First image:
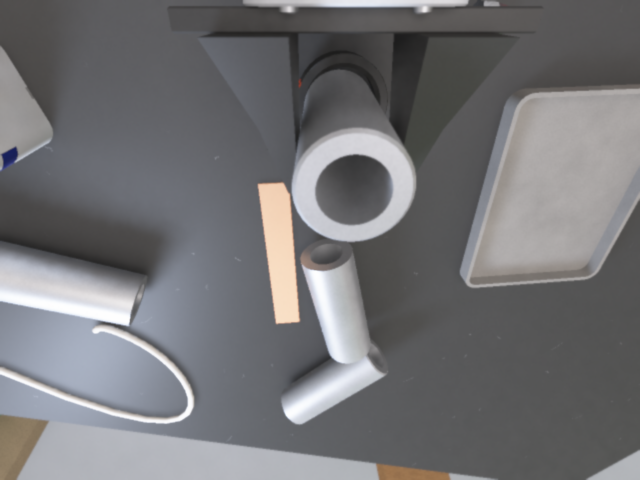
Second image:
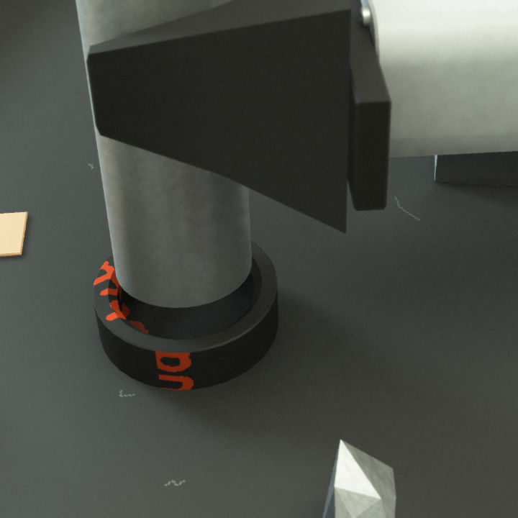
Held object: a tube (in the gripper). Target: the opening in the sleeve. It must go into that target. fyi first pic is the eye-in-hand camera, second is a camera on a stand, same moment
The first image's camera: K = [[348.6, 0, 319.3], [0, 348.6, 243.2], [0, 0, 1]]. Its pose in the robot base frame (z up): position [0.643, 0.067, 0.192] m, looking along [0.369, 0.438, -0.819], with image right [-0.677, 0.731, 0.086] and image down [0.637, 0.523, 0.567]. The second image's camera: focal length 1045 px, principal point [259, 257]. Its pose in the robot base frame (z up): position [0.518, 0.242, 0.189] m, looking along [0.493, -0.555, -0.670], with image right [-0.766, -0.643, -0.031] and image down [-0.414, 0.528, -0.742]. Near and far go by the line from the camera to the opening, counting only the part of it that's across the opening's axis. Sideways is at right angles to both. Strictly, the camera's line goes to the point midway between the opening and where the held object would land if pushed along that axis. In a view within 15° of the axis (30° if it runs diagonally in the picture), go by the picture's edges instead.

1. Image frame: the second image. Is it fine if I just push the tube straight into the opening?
No. Tilt the tube's back end 5 deg closer to the camera, pivoting on its tip. Shift the tube 0.003 m closer to the camera. Then push it straight in.
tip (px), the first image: [338, 107]
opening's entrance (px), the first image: [342, 105]
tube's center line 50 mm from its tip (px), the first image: [344, 141]
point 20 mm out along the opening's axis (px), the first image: [348, 116]
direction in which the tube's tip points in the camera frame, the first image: [0.00, -0.57, 0.82]
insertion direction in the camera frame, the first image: [-0.09, -0.57, 0.82]
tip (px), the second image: [183, 264]
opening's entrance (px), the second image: [185, 283]
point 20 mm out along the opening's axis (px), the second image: [178, 221]
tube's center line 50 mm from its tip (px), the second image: [166, 79]
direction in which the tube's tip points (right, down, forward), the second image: [0.03, 0.80, 0.60]
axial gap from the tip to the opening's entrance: 0.004 m
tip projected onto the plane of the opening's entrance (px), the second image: [185, 276]
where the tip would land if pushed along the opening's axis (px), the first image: [337, 105]
